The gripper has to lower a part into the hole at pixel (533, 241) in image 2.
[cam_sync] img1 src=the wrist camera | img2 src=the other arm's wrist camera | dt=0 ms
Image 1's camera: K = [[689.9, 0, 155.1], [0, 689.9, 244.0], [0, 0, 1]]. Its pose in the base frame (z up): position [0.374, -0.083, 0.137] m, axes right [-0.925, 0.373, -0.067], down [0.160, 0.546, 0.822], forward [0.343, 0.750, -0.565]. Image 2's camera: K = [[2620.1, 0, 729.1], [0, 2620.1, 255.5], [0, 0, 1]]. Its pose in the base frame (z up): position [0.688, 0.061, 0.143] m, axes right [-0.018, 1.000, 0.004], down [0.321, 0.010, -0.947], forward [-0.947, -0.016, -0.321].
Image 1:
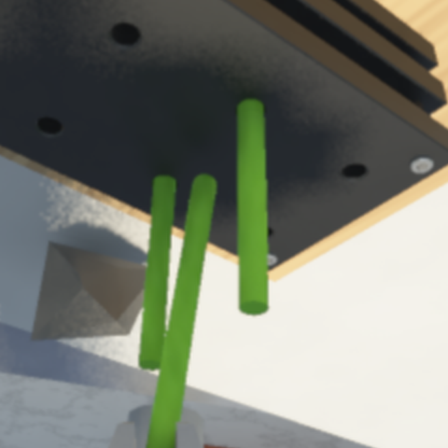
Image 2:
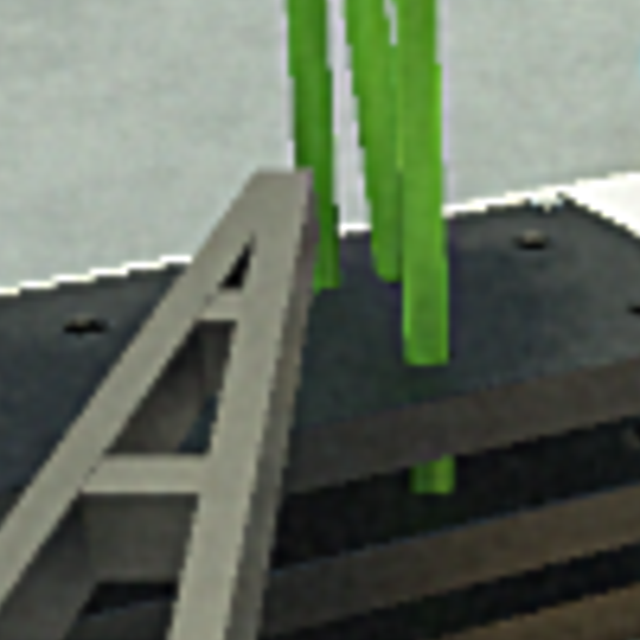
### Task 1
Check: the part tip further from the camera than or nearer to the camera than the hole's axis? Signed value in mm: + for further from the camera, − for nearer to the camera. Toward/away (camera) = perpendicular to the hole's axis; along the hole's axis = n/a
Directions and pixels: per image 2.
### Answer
-26
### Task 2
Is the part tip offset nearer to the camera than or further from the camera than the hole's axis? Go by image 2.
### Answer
Nearer
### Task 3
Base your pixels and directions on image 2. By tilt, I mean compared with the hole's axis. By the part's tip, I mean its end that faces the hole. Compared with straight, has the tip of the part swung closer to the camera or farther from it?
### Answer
farther
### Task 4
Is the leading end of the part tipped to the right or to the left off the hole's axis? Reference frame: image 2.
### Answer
Right
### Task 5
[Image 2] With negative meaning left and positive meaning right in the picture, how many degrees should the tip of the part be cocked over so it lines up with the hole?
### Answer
-4°
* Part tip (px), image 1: (205, 177)
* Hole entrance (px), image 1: (354, 172)
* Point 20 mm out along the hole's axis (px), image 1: (364, 252)
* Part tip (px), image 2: (397, 281)
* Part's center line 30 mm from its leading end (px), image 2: (367, 27)
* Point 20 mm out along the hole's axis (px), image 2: (530, 83)
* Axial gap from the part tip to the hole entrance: 4 mm
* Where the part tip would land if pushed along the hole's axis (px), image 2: (399, 318)
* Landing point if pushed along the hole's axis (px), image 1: (206, 161)
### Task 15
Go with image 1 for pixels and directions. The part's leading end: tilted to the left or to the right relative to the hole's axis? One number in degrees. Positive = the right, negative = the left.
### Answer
5
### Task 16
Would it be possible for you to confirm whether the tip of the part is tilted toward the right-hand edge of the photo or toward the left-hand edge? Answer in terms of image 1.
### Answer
It is tilted toward the right-hand edge.
